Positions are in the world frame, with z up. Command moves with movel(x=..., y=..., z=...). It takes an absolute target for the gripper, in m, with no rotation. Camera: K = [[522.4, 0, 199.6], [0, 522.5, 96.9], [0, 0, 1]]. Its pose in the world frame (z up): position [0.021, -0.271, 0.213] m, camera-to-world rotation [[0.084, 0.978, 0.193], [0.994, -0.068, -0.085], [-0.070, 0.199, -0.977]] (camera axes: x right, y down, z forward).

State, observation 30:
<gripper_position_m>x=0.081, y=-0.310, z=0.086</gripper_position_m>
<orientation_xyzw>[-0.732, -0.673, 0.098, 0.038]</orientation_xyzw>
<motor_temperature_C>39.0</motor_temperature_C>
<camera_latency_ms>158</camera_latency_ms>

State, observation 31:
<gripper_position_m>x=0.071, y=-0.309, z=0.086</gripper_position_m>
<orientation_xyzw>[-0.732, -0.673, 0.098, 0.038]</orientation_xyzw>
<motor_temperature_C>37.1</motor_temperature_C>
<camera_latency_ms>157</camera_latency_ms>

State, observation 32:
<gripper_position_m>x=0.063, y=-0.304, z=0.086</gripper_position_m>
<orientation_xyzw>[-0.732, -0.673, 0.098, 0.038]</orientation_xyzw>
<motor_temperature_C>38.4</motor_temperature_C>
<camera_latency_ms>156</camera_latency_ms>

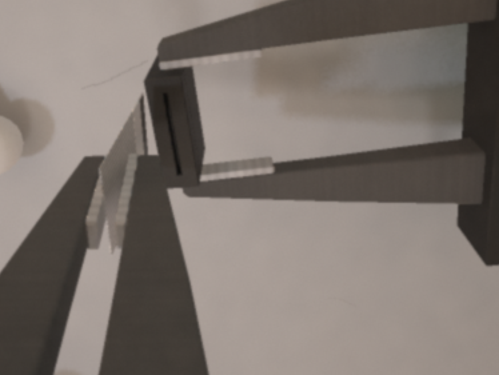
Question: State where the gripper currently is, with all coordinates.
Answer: x=0.063, y=-0.304, z=0.086

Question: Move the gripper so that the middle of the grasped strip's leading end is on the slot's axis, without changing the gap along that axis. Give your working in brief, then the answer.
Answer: Now at x=0.063, y=-0.304, z=0.086
Move by x=0.003, y=0.007, z=0.000
x: 0.063 + 0.003 = 0.066
y: -0.304 + 0.007 = -0.297
z: 0.086 + 0.000 = 0.086
Answer: movel(x=0.066, y=-0.297, z=0.086)

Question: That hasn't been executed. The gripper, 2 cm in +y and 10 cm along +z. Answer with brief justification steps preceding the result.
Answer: Now at x=0.063, y=-0.304, z=0.086
Move by x=0.000, y=0.020, z=0.100
x: 0.063 + 0.000 = 0.063
y: -0.304 + 0.020 = -0.284
z: 0.086 + 0.100 = 0.186
Answer: movel(x=0.063, y=-0.284, z=0.186)

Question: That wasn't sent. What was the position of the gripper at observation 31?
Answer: x=0.071, y=-0.309, z=0.086
